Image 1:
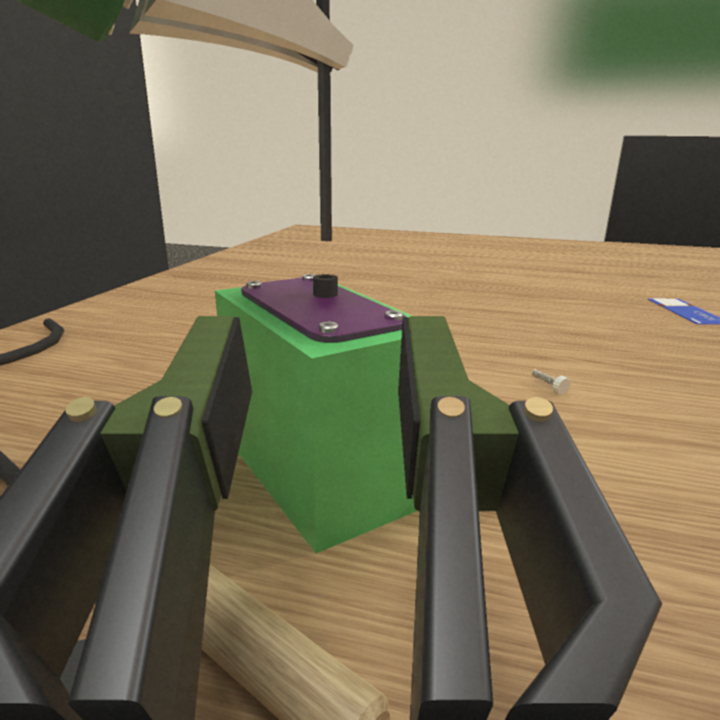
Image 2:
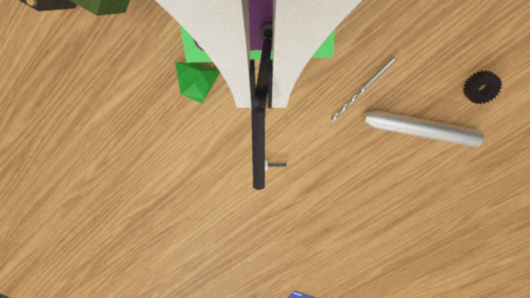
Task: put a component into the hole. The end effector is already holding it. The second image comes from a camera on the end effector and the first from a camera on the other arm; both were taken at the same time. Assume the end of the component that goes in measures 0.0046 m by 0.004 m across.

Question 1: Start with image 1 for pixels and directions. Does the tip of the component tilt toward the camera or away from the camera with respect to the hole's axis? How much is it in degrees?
Away, 2 degrees

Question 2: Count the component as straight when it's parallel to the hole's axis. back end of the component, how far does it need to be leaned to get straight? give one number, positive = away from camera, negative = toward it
+2°

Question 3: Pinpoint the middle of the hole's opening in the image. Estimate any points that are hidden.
[325, 276]

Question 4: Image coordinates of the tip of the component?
[326, 240]

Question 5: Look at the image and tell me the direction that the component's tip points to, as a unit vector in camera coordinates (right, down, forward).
[-0.01, 0.91, 0.40]

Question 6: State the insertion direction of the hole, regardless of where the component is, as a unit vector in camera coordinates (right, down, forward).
[-0.02, 0.93, 0.38]

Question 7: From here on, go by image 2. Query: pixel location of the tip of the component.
[267, 42]

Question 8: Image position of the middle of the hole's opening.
[268, 33]

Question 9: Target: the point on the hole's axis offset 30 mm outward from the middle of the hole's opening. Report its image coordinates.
[267, 53]

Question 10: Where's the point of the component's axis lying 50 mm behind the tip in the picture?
[262, 82]

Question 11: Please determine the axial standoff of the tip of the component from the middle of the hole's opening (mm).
13.0 mm

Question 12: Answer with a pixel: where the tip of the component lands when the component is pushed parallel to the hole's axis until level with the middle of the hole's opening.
[268, 34]

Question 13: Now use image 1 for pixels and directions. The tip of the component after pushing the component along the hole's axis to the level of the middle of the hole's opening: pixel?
[326, 277]

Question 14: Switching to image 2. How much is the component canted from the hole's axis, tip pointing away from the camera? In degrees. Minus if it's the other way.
1

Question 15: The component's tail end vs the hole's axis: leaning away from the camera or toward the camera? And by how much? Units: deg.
Toward, 1 degree

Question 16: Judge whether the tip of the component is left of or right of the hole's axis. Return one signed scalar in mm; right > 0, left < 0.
-0.3
